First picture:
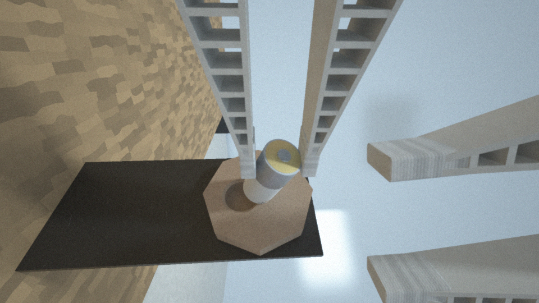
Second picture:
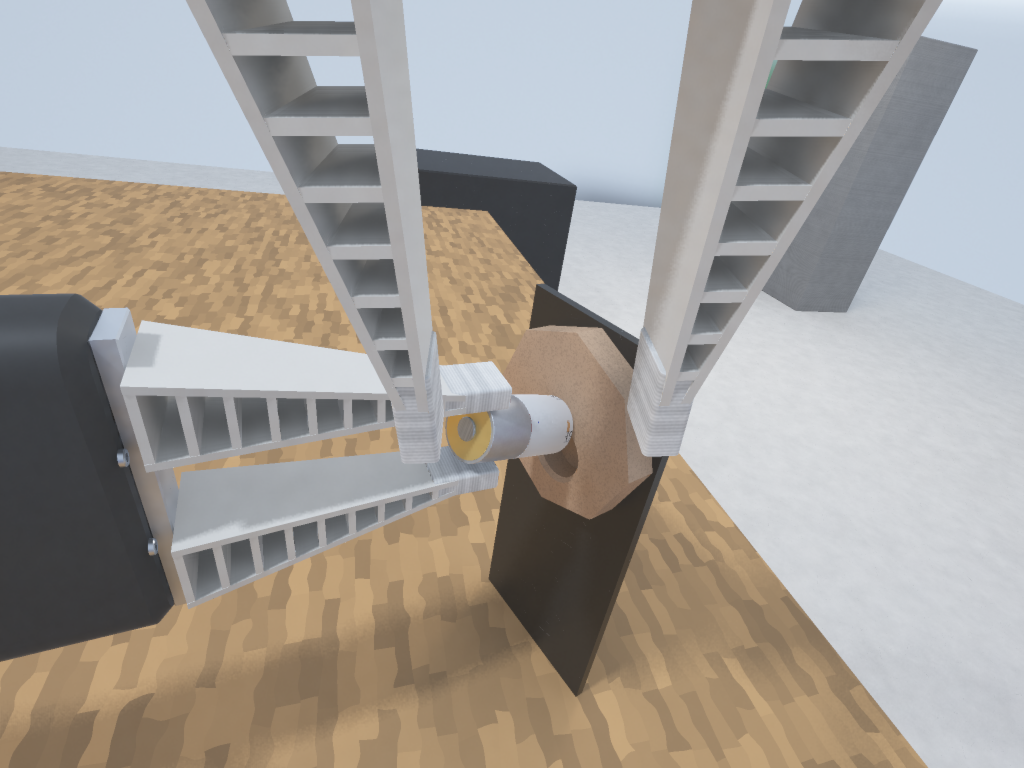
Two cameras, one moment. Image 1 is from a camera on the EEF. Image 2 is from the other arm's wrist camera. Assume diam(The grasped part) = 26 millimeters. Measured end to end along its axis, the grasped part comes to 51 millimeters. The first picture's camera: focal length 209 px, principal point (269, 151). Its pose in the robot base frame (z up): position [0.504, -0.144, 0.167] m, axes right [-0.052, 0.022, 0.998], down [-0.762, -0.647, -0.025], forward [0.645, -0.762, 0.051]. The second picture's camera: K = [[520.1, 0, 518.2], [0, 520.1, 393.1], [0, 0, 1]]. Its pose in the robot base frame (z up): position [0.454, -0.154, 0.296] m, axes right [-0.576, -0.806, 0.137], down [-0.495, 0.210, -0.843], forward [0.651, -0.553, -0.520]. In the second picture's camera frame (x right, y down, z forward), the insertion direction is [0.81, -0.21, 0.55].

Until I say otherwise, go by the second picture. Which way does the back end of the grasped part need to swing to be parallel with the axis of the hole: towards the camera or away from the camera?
away
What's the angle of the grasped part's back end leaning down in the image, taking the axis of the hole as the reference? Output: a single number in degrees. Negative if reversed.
-8
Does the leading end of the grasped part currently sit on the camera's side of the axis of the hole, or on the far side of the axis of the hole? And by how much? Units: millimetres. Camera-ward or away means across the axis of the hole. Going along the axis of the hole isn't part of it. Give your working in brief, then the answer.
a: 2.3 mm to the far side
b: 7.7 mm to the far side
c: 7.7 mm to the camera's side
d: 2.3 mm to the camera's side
The second picture: tip at (549, 424), hole at (555, 450)
The first picture: tip at (258, 187), hole at (241, 194)
Let g be the gap along the axis, d the offset away from the second picture's camera, and s the offset downward in the second picture
s ≈ -12.1 mm
In the second picture it looks -1.3 mm out along the axis: 0.81 g + 0.58 d + 0.02 s = -1.3
In the first picture it looks 14.4 mm across the axis (right is positive): -0.58 d - 0.82 s = 14.4
Solving: g = 4.2 mm, d = -7.7 mm
=> c
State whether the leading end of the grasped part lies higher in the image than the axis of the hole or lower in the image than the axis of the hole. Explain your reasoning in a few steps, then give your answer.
Tip at (549, 424), hole at (555, 450)
Gap along the axis ≈ 4.3 mm
Pushed straight in, it lands at (556, 421)
Its miss has a component of 26.9 px up in the image
Scale that way ≈ 2.22 px/mm
Offset = 26.9 / 2.22 = 12.1 mm
=> higher
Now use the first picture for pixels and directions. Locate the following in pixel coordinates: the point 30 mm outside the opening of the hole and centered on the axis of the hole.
(237, 173)
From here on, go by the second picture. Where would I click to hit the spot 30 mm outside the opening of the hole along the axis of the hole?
(501, 469)
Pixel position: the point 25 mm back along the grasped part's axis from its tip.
(512, 426)
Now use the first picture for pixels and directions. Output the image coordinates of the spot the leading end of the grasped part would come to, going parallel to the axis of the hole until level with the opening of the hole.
(258, 190)
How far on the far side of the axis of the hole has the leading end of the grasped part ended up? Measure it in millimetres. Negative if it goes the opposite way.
1.9
